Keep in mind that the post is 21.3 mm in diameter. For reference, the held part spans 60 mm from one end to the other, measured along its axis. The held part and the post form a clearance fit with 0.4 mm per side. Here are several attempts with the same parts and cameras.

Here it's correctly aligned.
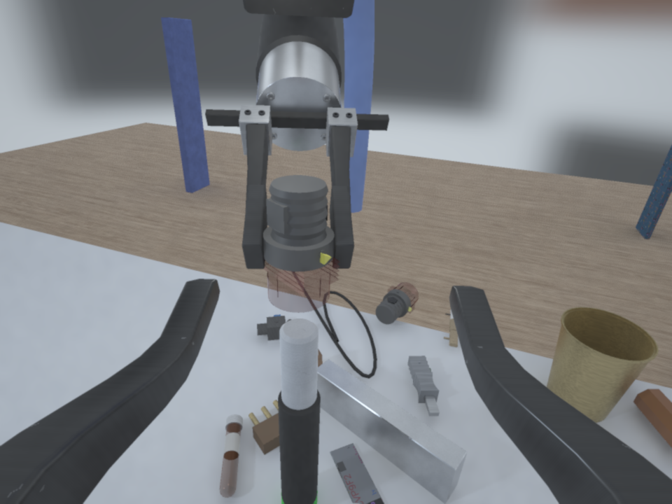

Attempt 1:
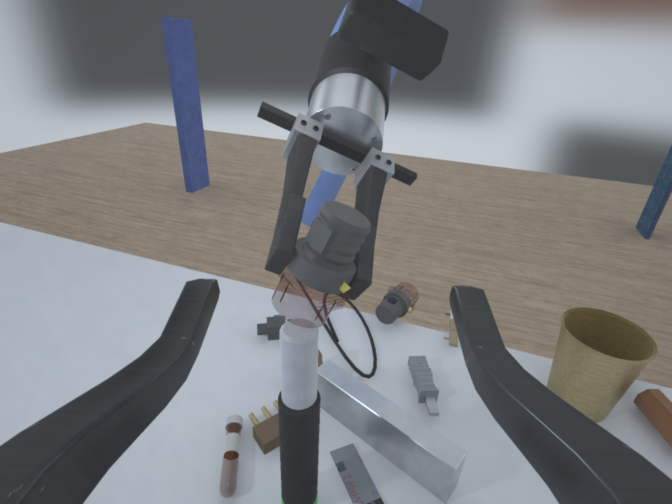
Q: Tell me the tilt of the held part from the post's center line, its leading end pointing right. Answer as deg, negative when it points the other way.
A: -23
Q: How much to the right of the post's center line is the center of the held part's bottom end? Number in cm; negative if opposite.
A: 0.01
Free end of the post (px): [299, 328]
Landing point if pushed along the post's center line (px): [299, 324]

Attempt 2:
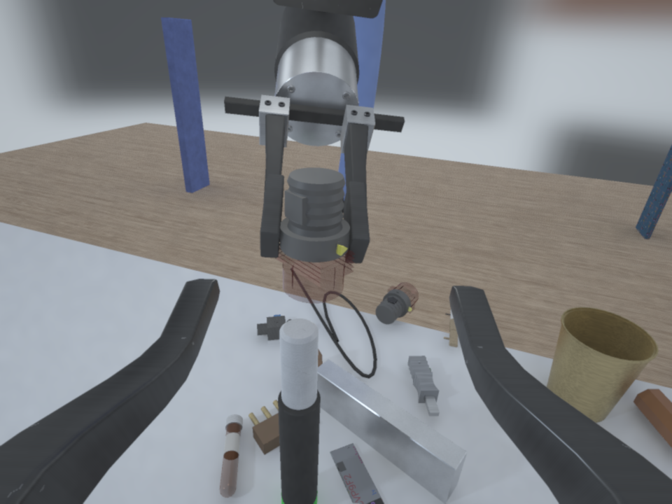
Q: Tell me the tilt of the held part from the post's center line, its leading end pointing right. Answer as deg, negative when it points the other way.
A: -1
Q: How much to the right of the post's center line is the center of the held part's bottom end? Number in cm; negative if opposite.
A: 0.73
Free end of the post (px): [299, 328]
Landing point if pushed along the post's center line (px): [312, 323]

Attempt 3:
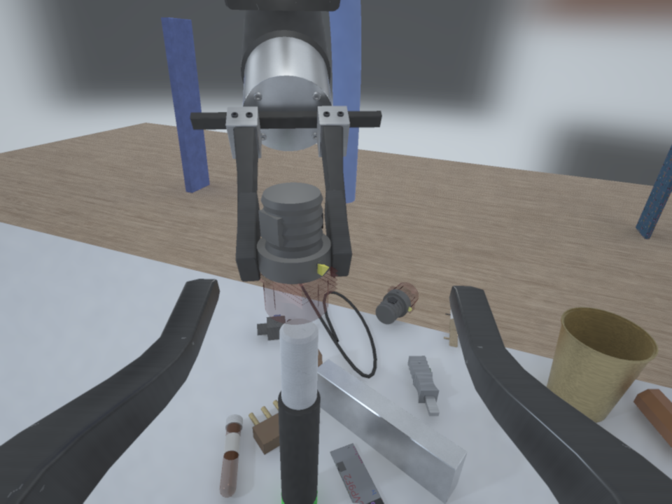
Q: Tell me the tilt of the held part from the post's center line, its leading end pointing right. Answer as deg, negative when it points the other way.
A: 2
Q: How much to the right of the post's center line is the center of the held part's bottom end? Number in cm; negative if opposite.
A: -0.11
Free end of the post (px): [299, 328]
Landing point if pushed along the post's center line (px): [297, 337]

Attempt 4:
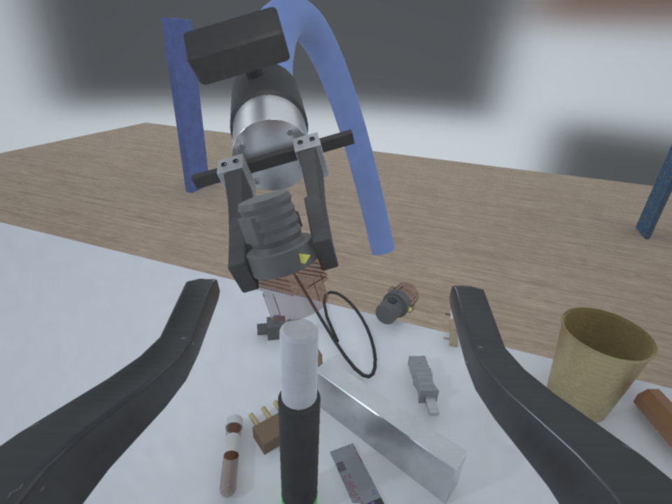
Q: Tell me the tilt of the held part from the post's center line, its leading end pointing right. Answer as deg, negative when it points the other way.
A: 17
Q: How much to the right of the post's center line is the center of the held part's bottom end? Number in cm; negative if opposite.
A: 0.02
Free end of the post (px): [299, 328]
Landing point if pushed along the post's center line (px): [299, 328]

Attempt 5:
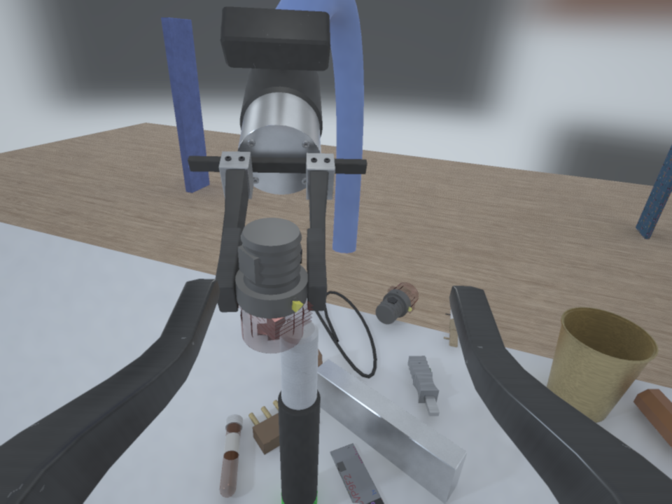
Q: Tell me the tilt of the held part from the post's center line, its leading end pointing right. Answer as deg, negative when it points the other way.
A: -1
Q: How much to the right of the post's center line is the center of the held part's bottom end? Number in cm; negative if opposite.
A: -1.38
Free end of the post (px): [299, 328]
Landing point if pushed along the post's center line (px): [273, 337]

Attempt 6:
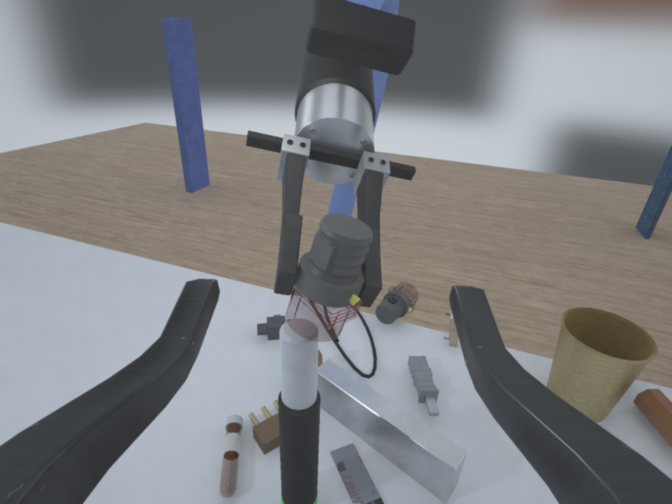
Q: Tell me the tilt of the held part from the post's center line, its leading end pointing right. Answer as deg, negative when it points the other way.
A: -15
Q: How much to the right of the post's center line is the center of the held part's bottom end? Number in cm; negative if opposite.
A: 0.80
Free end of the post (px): [299, 328]
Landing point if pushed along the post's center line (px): [313, 327]

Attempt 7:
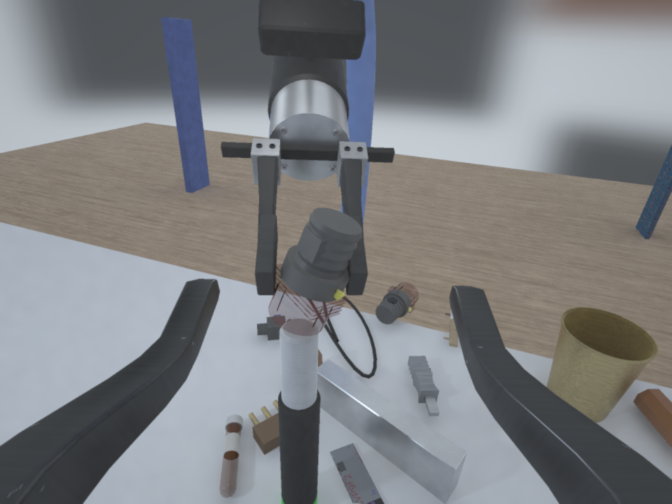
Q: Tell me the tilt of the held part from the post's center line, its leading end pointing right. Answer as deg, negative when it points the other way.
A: -19
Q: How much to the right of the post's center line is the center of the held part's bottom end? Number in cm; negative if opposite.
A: -0.13
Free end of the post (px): [299, 328]
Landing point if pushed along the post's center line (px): [296, 326]
